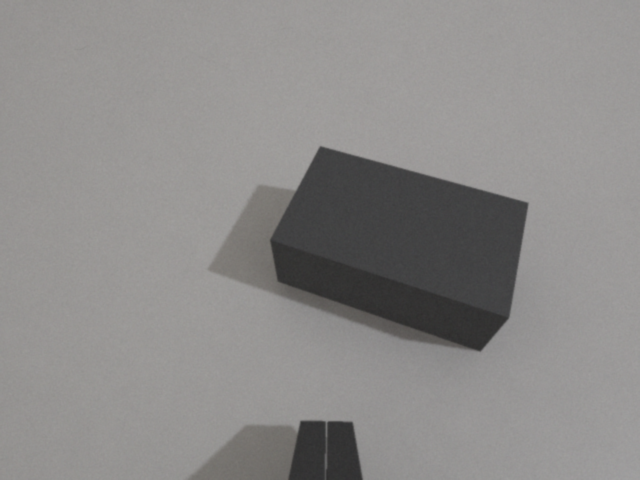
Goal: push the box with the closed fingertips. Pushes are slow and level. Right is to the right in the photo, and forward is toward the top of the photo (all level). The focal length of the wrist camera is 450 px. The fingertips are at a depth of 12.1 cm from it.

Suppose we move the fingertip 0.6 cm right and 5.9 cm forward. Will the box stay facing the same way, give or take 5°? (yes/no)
no

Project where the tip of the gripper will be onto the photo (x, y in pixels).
(342, 254)

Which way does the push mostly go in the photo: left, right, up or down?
up

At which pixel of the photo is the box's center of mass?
(396, 244)

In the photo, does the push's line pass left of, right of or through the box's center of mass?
Left of it
